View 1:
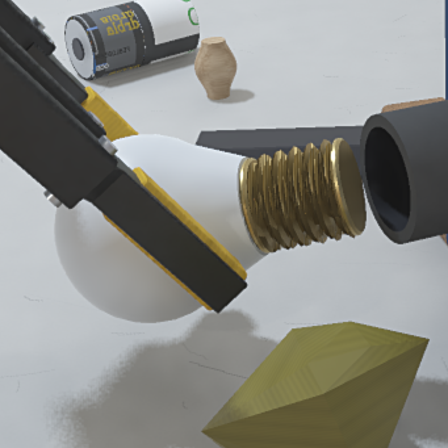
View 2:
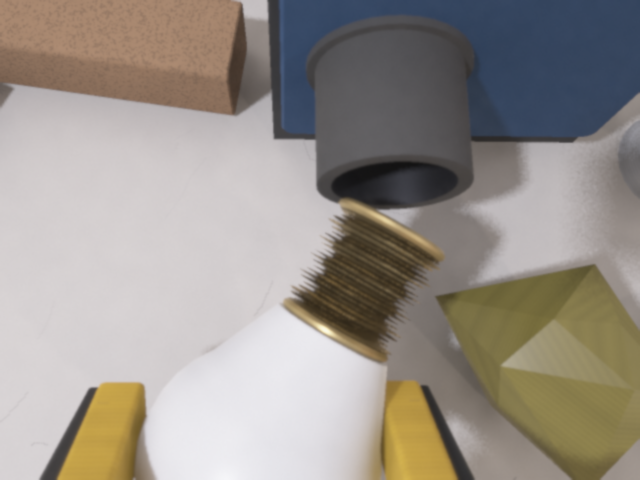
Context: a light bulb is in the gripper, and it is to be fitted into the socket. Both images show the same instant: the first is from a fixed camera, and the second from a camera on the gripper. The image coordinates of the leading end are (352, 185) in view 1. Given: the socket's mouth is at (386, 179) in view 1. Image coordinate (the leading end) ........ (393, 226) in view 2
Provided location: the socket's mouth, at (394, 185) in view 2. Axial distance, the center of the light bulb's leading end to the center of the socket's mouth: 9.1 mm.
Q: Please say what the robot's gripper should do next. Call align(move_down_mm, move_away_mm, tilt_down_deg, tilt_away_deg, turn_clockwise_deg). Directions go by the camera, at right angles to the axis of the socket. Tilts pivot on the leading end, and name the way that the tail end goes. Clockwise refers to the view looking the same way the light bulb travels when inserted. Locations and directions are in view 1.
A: align(0.3, -0.3, 0, -33, 0)
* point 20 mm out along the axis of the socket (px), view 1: (312, 195)
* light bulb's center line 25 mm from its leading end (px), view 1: (259, 205)
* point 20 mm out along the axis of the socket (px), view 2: (398, 276)
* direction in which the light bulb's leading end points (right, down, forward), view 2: [0.50, -0.87, 0.02]
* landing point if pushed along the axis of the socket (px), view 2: (392, 185)
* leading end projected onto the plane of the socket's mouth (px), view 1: (385, 178)
